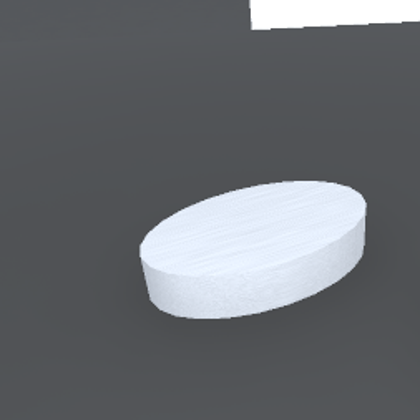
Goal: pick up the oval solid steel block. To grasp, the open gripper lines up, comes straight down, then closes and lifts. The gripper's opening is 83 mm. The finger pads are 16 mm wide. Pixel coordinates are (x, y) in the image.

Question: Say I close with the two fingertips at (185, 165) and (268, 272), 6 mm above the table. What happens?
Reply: A finger hits the oval solid steel block on the way in.
